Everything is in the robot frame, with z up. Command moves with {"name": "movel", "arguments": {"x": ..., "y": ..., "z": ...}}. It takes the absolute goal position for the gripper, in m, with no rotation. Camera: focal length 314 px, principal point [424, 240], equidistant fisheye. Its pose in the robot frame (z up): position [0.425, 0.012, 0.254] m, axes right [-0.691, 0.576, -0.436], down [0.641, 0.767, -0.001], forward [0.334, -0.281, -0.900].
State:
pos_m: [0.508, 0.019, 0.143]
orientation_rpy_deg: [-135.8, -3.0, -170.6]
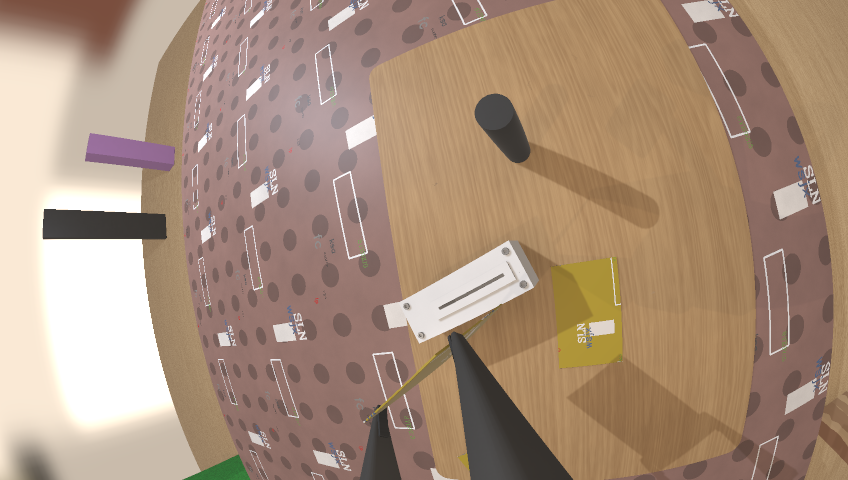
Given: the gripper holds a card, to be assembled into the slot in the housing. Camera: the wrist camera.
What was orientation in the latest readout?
[-135.8, -3.0, -170.6]
